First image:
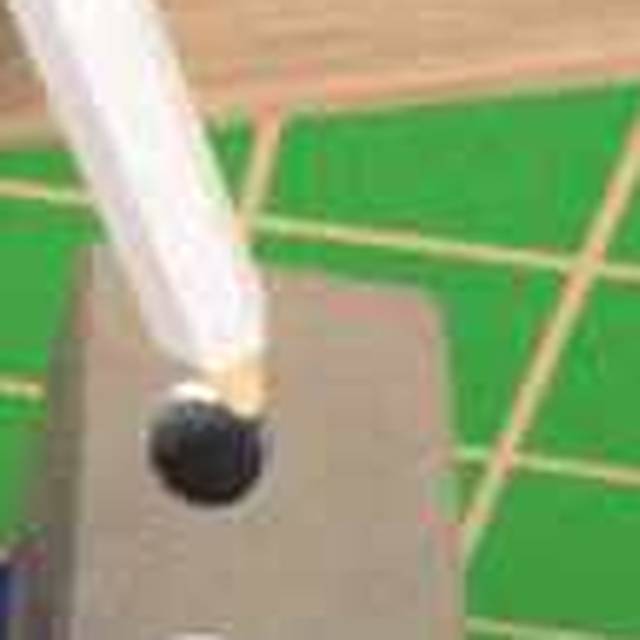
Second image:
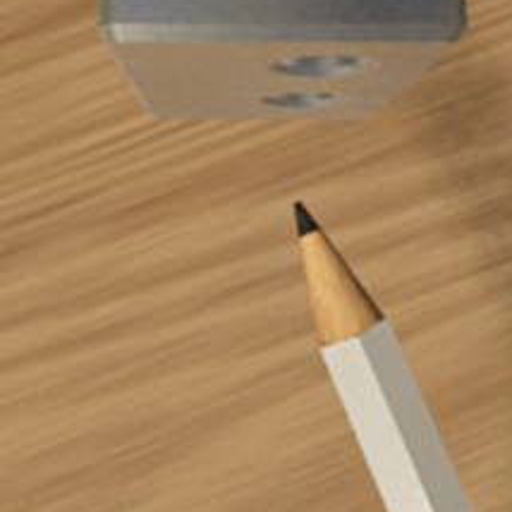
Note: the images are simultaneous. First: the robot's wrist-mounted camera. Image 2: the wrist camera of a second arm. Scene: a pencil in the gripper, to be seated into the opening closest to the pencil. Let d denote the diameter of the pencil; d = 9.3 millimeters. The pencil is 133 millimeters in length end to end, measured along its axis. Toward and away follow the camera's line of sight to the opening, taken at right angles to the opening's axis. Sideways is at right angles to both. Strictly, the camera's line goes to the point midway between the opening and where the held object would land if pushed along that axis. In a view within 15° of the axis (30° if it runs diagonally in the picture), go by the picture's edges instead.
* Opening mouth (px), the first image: [207, 446]
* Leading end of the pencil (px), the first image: [255, 426]
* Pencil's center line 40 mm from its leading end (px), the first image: [129, 118]
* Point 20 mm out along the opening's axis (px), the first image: [250, 335]
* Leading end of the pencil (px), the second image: [296, 201]
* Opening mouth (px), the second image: [306, 100]
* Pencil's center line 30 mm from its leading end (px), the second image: [409, 466]
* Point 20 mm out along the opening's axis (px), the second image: [310, 270]
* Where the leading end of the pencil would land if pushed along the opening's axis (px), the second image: [294, 95]
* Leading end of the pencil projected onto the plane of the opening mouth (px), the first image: [227, 491]
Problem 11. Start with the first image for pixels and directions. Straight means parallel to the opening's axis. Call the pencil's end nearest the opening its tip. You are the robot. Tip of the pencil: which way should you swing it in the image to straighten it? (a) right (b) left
b
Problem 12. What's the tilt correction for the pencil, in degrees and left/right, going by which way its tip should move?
23° left
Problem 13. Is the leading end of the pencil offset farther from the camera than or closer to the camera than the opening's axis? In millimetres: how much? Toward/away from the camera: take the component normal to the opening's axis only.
Closer, 3 mm
